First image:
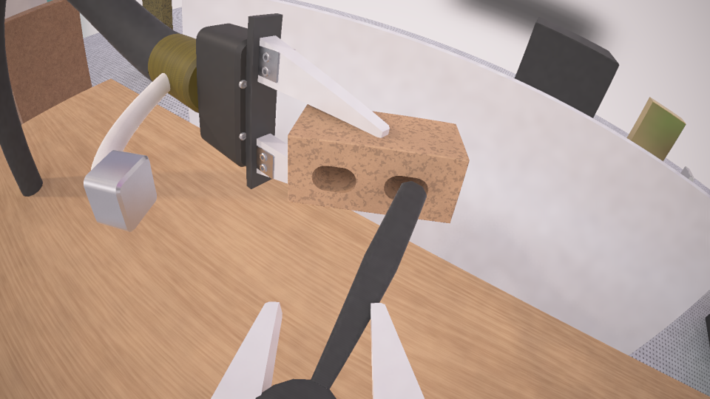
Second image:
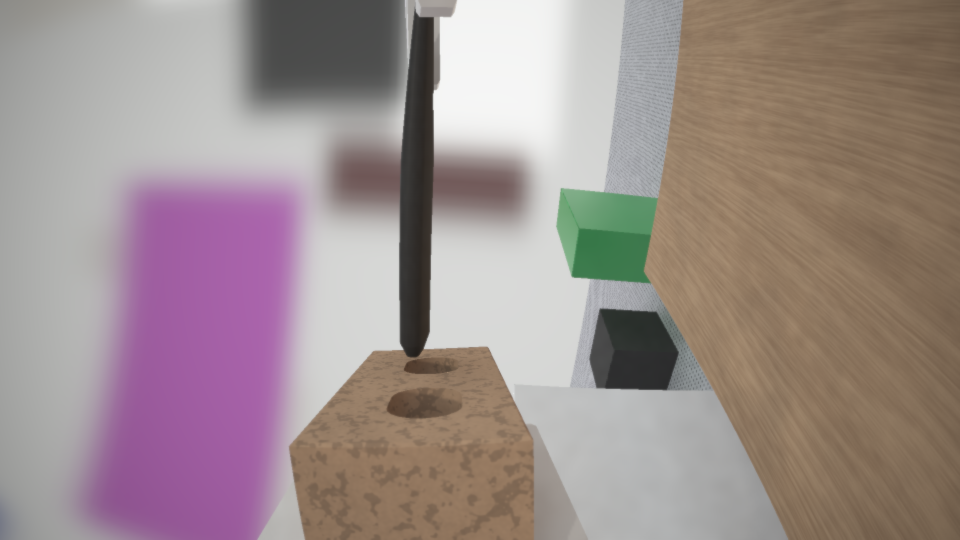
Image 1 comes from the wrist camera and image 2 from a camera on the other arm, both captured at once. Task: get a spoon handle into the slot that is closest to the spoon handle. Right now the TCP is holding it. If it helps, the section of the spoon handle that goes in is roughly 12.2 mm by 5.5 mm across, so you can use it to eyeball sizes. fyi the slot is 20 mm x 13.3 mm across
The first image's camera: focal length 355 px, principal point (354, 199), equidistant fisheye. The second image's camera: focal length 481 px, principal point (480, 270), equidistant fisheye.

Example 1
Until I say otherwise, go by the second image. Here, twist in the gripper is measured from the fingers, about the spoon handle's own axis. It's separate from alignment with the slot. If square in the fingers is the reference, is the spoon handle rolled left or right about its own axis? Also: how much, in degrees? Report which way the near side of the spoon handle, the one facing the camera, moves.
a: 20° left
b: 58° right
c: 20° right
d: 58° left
a
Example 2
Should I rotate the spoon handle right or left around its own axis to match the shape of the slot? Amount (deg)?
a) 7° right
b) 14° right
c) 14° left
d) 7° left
b
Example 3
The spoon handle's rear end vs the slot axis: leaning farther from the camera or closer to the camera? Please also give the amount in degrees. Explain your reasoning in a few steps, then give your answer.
If it were straight, the spoon handle would be seen about 80° from end-on
It's seen about 64° from end-on
Its rear end leans 80 - 64 = 16° closer to the camera, so its leading end points farther from the camera
Answer: 16° closer
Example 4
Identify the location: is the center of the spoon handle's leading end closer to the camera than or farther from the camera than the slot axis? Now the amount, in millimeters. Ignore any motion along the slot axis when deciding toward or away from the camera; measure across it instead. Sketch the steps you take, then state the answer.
The second image: leading end at (415, 351), slot at (431, 365)
The first image: leading end at (415, 186), slot at (406, 189)
Let g be the gap along the axis, d the offset away from the second image's camera, and s the offset to the right in the second image
s ≈ -3.9 mm
In the second image it looks 3.7 mm out along the axis: 0.98 g + 0.2 d = 3.7
In the first image it looks 4.3 mm across the axis (right is positive): 0.99 d - 0.14 s = 4.3
Solving: g = 3.0 mm, d = 3.8 mm
Answer: 3.8 mm farther
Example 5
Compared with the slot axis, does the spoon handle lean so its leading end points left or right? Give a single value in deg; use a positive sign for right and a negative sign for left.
-3
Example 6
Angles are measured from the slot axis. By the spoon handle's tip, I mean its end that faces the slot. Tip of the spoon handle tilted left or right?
Left
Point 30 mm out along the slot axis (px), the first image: (407, 233)
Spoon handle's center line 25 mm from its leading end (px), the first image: (399, 222)
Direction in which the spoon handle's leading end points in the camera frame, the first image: [0.38, -0.57, 0.73]
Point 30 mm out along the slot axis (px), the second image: (426, 243)
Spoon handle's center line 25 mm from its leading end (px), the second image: (415, 255)
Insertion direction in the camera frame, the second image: [0.04, 1.00, 0.01]
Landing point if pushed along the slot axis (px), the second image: (415, 363)
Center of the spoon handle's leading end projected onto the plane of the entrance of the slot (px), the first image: (415, 182)
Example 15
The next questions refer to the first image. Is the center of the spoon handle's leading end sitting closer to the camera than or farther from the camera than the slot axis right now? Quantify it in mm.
3.2 mm closer
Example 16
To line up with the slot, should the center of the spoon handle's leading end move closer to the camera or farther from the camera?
Farther
